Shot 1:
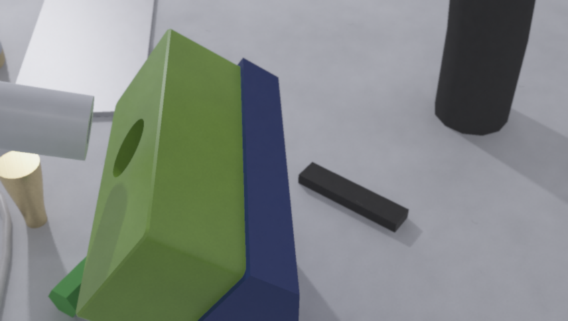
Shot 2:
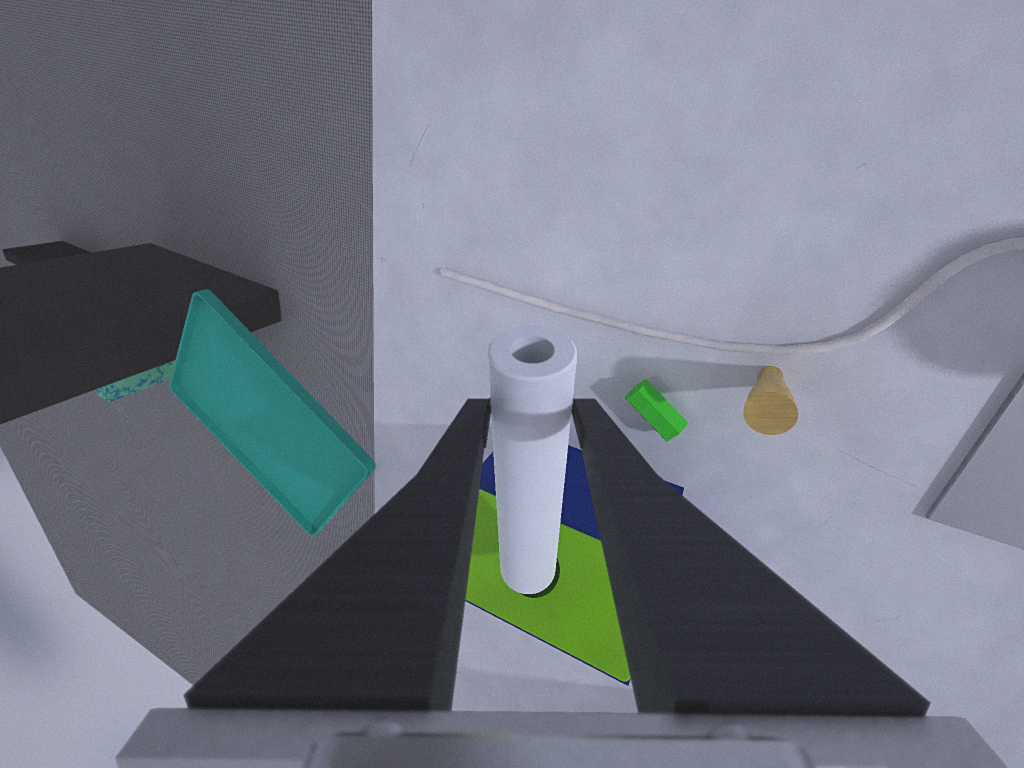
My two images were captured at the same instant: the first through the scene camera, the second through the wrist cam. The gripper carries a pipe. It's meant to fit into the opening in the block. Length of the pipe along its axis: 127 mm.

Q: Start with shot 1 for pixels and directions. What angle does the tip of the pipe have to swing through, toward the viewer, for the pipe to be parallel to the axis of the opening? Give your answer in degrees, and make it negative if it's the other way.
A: -14
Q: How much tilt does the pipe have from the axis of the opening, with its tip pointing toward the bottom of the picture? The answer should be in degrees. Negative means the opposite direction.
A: -17
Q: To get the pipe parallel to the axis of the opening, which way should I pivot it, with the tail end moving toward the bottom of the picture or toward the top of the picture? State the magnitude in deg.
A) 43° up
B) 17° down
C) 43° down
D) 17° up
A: D
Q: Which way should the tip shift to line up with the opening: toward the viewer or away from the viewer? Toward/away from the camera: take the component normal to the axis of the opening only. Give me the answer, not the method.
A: away
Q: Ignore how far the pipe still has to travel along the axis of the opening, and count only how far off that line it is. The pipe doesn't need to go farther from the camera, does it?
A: Yes, it does.
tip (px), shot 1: (89, 128)
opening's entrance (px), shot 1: (128, 147)
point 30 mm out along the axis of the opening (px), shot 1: (56, 115)
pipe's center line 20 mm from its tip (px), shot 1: (35, 120)
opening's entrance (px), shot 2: (533, 569)
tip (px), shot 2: (527, 566)
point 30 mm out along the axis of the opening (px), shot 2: (525, 560)
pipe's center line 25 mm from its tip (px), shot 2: (528, 538)
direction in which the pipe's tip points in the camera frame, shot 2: [0.01, 0.74, 0.67]
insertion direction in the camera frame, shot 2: [0.17, 0.47, 0.87]
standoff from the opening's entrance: 17.1 mm
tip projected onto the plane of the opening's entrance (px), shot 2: (532, 571)
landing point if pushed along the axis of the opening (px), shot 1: (129, 146)
